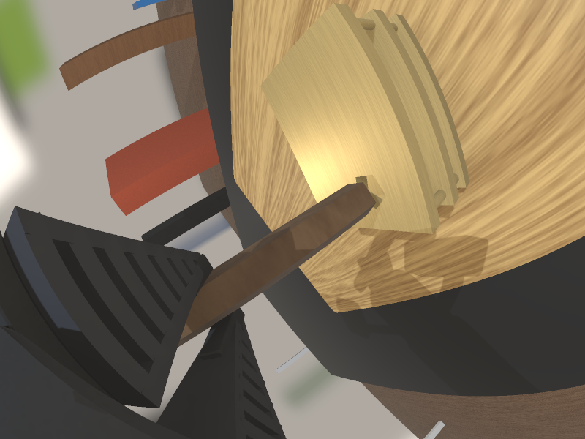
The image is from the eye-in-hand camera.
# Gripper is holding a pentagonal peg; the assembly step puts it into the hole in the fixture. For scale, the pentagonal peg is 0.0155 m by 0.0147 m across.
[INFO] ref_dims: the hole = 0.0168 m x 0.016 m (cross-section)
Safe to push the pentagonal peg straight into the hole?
Yes. It's lined up and straight, so push it straight in.
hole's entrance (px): (369, 191)
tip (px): (360, 197)
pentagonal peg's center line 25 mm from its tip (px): (316, 228)
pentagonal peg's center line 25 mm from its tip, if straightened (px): (316, 228)
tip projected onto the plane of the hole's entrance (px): (369, 191)
